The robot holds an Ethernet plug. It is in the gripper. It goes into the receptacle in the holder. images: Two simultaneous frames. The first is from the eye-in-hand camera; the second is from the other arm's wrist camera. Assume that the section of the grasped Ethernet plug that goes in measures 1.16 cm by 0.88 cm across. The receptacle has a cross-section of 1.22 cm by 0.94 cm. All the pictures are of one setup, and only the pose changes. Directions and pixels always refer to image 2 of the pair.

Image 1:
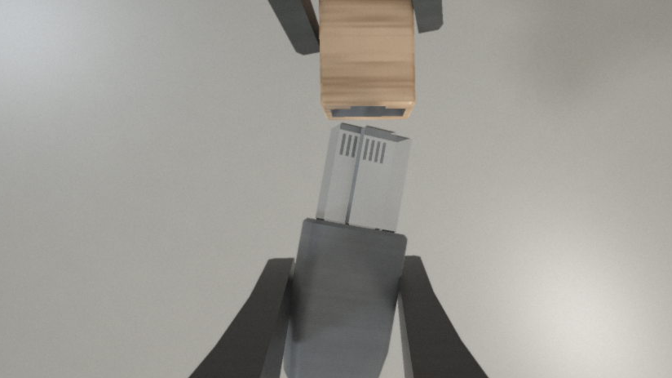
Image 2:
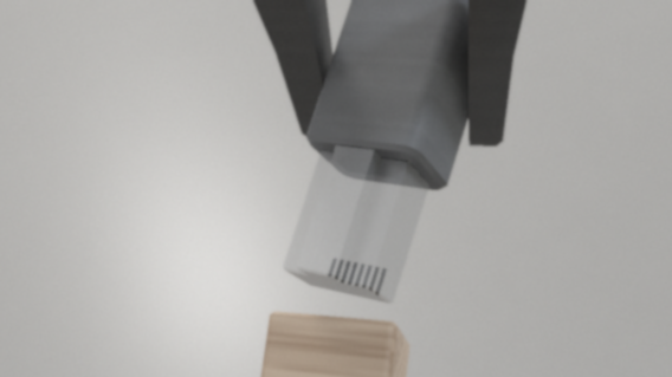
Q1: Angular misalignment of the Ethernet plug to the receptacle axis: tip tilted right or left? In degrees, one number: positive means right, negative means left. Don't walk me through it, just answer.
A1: -10
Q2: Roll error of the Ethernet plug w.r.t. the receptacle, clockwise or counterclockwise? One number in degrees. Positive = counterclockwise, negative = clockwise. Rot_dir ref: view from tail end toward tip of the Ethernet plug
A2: -16
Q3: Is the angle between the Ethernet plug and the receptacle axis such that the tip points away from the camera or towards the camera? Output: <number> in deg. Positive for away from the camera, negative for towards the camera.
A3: 4
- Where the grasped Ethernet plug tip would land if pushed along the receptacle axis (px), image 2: (332,320)
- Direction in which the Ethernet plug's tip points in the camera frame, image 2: [-0.30, 0.95, -0.09]

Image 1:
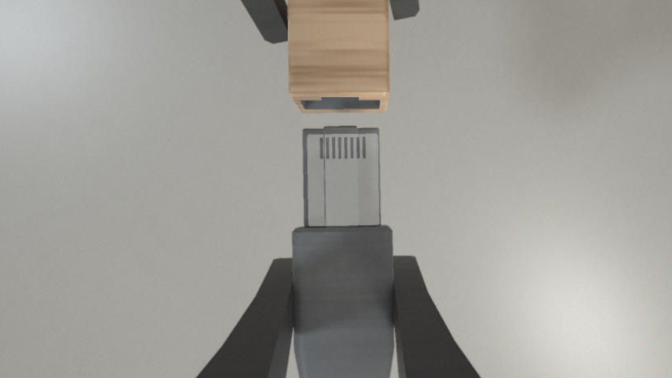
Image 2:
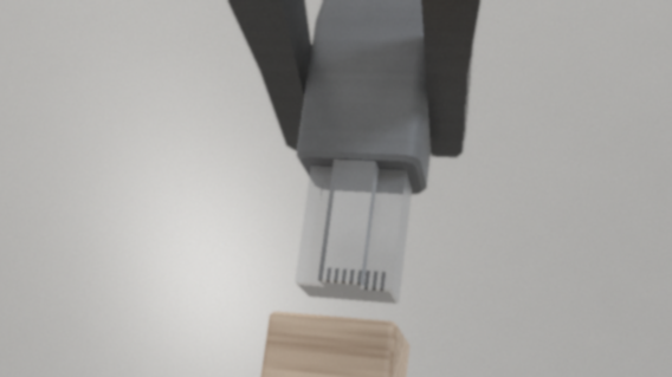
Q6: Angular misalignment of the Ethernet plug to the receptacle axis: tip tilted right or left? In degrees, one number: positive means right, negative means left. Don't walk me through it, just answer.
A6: 0
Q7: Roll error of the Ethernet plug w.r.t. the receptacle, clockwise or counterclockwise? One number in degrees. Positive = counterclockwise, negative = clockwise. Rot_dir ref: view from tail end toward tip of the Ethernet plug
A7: 0
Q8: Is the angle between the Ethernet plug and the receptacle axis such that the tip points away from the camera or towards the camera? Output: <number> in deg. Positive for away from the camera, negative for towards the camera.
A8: 0
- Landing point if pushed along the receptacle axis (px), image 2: (343,327)
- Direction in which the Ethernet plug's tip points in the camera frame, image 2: [-0.12, 0.98, -0.16]
